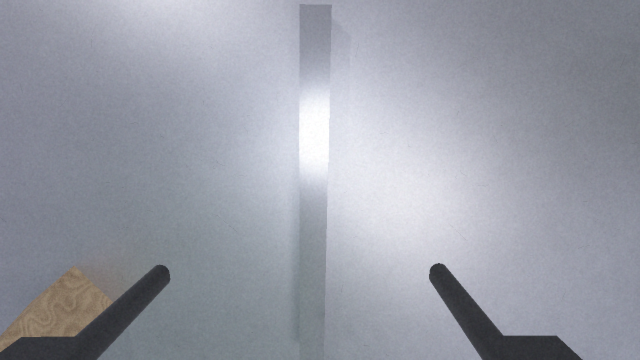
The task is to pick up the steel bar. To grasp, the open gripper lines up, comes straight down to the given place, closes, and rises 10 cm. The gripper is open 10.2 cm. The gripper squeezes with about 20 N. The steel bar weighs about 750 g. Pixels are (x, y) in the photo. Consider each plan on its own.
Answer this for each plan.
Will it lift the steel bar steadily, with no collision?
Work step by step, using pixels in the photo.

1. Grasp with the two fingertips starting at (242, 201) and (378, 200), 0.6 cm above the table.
Way in: clear.
The fingers overlap it by 1.3 cm from their tips.
Width at the pads: 1.9 cm
Once gripped, the pads press on it head-on.
Weight: about 750 g
Center of mass: (313, 205), 0.2 cm horizontally from the middle of where it's gripped
The pads can hold that.
Answer: Yes

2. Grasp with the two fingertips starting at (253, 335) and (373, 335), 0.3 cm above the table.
Way in: clear.
The fingers overlap it by 1.6 cm from their tips.
Width at the pads: 1.8 cm
Once gripped, the pads press on it head-on.
Weight: about 750 g
Center of mass: (313, 205), 11.7 cm horizontally from the middle of where it's gripped
That's more twist than the pads can resist.
Answer: No
